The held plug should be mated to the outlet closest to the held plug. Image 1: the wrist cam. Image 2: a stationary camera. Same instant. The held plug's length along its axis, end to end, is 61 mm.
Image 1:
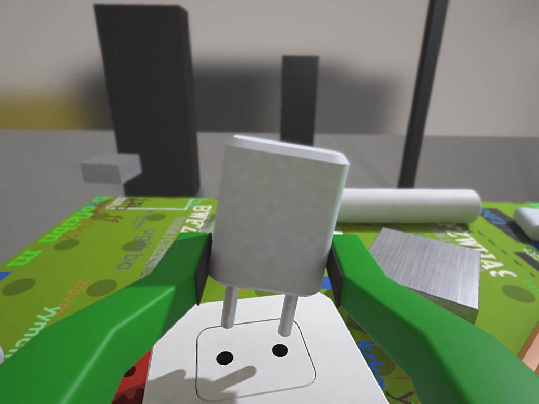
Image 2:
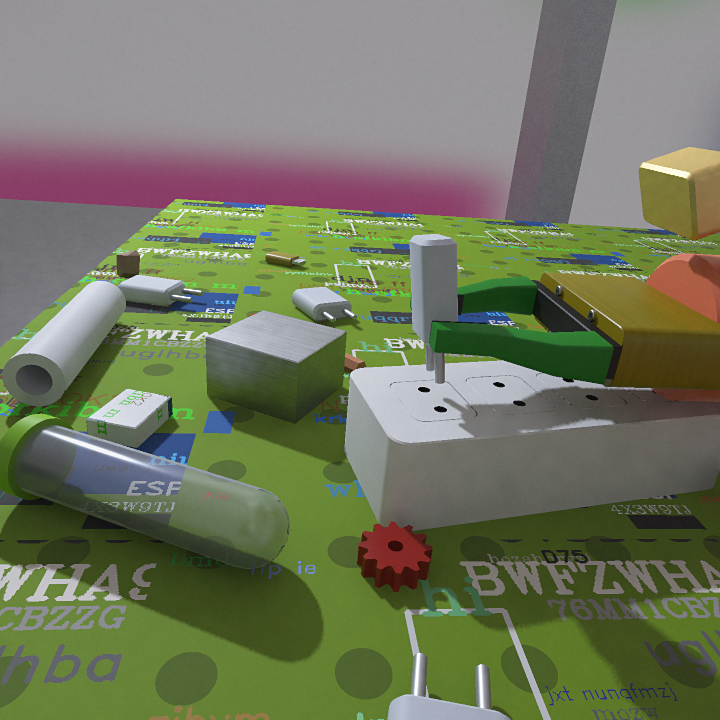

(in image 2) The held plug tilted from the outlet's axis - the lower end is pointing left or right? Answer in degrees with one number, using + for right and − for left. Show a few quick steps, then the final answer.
Lower end at [435, 376]
50 mm back along its center line: [432, 263]
If it were straight, that would be at [451, 266]
The difference has a component of 19.0 px left
At about 2.42 px/mm, that's 19.0 / 2.42 = 7.9 mm
Its top leans asin(7.9 / 50) = 9° that way, so its lower end points right
Answer: 9
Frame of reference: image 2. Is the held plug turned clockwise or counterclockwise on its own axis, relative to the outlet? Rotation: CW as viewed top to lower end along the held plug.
clockwise
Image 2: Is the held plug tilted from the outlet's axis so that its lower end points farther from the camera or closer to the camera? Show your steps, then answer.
If it were straight, the held plug would be seen about 66° from end-on
It's seen about 72° from end-on
Its top leans 72 - 66 = 6° farther from the camera, so its lower end points closer to the camera
Answer: closer
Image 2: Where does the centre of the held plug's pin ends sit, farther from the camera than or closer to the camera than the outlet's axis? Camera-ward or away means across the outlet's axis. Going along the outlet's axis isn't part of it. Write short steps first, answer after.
Image 2: lower end at [435, 376], outlet at [432, 399]
Image 1: lower end at [255, 329], outlet at [252, 354]
Let g be the gap along the axis, d the offset away from image 2's camera, and s the offset to the right in image 2
s ≈ 0.0 mm
In image 2 it looks 10.2 mm out along the axis: 0.89 g + 0.45 d = 10.2
In image 1 it looks 0.9 mm across the axis (right is positive): 0.95 d - 0.32 s = 0.9
Solving: g = 11.0 mm, d = 0.9 mm
Answer: farther
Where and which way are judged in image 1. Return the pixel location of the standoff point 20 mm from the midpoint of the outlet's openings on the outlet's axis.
[252, 307]
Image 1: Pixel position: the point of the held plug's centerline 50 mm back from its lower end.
[281, 182]
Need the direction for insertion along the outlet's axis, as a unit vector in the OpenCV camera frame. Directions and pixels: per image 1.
[-0.01, 0.92, 0.38]
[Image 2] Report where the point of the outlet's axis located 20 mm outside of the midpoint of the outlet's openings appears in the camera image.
[437, 358]
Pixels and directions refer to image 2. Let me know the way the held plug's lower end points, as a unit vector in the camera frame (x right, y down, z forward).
[0.06, 0.96, 0.27]
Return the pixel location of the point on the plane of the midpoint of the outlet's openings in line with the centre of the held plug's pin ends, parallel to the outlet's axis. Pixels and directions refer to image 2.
[432, 398]
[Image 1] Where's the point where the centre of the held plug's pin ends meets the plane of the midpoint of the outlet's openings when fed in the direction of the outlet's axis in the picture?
[255, 354]
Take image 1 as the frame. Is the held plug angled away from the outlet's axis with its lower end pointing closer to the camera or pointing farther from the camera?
closer
